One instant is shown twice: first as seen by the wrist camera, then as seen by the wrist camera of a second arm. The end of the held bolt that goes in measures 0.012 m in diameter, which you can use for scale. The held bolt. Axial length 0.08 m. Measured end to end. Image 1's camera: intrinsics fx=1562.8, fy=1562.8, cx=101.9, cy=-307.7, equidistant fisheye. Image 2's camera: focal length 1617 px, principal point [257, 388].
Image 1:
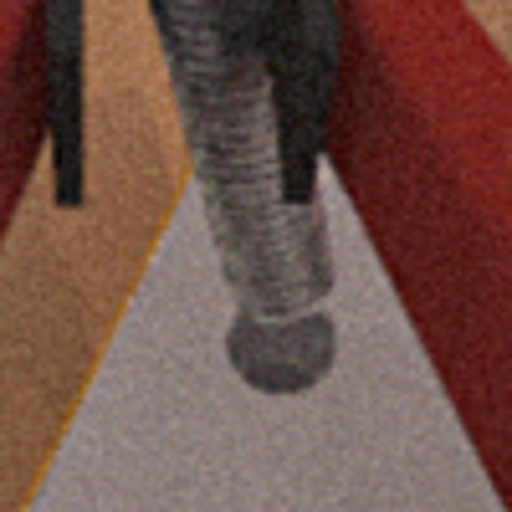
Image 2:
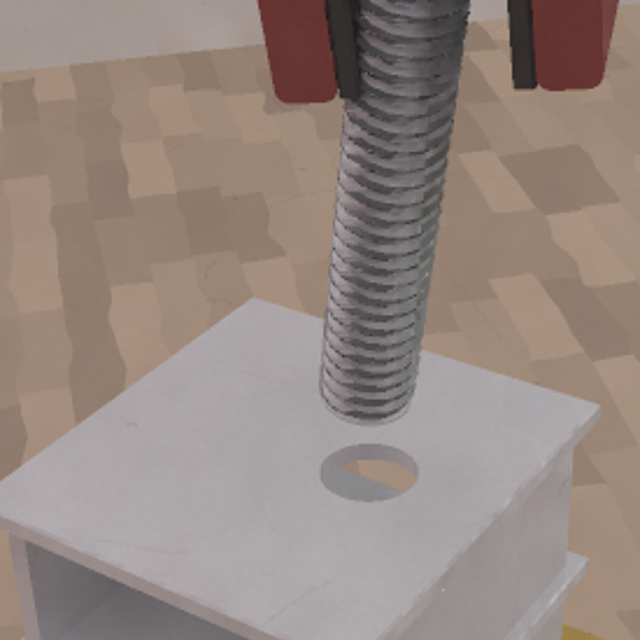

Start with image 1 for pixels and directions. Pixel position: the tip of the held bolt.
[281, 280]
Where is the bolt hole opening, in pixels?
[281, 342]
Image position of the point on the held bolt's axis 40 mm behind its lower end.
[230, 56]
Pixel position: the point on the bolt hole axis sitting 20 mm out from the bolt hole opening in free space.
[286, 287]
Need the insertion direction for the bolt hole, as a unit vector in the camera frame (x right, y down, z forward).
[0.08, 0.66, 0.75]
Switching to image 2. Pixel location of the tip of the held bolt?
[365, 394]
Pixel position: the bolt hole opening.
[368, 471]
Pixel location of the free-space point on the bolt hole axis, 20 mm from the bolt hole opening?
[366, 339]
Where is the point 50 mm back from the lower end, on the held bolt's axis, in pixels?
[406, 47]
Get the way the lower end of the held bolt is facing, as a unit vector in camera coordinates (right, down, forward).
[-0.03, 0.71, 0.71]
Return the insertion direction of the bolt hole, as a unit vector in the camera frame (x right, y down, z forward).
[0.05, 0.84, 0.54]
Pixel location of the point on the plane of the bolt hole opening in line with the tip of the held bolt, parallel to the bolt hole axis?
[367, 485]
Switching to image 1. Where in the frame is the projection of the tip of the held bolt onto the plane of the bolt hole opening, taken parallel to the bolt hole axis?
[278, 319]
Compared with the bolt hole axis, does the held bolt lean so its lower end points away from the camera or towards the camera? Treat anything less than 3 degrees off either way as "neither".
towards
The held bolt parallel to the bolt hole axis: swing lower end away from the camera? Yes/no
yes
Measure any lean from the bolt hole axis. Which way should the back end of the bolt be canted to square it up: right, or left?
It should be canted right.
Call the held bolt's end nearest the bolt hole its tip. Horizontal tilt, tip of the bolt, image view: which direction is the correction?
Left
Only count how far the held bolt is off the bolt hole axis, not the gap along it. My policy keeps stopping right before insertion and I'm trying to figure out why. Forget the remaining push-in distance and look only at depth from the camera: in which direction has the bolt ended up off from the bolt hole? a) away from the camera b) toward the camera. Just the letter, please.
a
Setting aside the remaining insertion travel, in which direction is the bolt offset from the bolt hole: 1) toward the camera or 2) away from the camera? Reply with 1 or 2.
2
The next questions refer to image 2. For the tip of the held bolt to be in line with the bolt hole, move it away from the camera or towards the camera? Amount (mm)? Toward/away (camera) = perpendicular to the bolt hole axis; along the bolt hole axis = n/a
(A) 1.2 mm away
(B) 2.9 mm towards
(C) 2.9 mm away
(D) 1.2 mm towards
C
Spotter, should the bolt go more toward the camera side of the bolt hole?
No
